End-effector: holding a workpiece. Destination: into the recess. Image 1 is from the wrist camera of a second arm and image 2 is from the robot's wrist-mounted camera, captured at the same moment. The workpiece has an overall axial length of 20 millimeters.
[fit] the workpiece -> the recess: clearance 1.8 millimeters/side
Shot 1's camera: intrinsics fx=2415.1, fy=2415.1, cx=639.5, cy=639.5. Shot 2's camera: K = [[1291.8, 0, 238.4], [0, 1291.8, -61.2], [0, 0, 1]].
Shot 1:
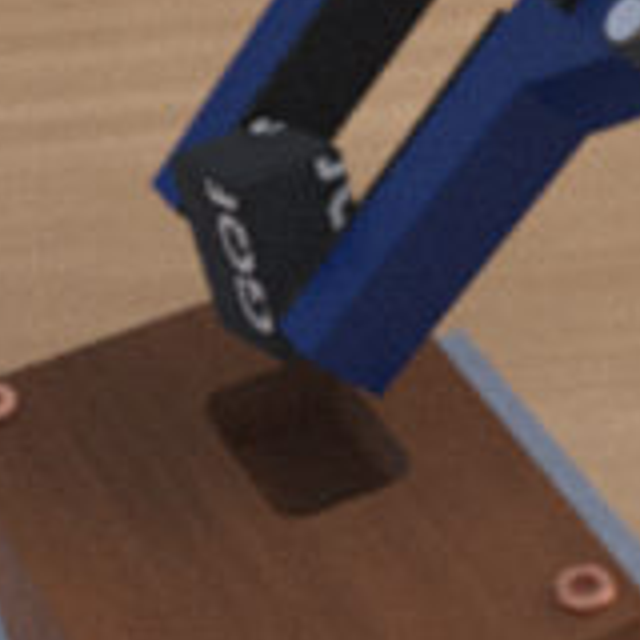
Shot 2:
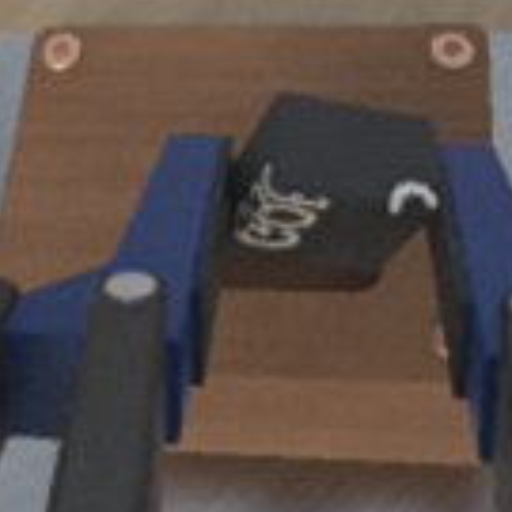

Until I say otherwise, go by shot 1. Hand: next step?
Swing the workpiece's top 7° right and 22° to the near side, pivoting on its bottom. Move the workpiece 1.6 mm left and 3.4 mm to the near side. Then slide it straight in.

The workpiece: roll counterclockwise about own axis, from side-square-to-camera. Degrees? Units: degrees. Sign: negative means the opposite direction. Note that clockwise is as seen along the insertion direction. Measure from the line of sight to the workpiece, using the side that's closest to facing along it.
17
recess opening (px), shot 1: (305, 434)
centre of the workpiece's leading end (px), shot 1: (304, 330)
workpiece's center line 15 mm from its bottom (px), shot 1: (265, 197)
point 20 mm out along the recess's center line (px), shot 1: (282, 292)
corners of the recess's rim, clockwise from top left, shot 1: (193, 398), (326, 348), (421, 472), (283, 527)
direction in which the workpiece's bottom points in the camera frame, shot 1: [0.21, 0.87, 0.45]
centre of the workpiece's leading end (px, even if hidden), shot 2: (305, 215)
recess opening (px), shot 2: (295, 233)
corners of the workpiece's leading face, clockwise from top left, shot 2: (237, 164), (374, 187), (375, 268), (232, 246)
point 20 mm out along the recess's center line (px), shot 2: (279, 168)
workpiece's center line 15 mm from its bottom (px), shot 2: (343, 168)
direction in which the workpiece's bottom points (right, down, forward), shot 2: [-0.26, 0.54, 0.80]
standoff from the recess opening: 11.9 mm
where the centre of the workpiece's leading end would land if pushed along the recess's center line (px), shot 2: (313, 252)
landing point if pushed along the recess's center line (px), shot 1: (317, 412)
